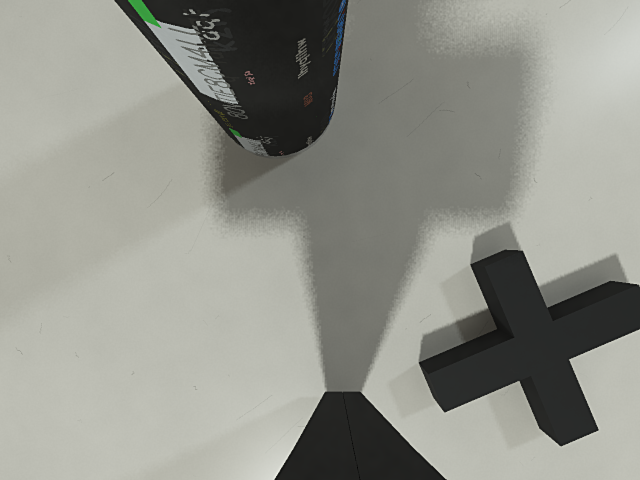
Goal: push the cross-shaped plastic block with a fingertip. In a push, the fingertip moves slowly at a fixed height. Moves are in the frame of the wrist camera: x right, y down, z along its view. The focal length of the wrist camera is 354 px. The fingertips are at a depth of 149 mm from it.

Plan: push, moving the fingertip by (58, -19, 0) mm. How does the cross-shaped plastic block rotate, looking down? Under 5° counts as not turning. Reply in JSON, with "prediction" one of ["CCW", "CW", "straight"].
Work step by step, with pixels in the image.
The push goes from (342, 408) to (479, 363).
In the image, it goes mostly right.
The center of mass is at (531, 343).
The push's line passes through the center of mass.
Pushing right, through the center of mass, slides it with almost no turn.
Answer: {"prediction": "straight"}

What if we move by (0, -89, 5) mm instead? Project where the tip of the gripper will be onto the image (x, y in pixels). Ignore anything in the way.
(341, 198)
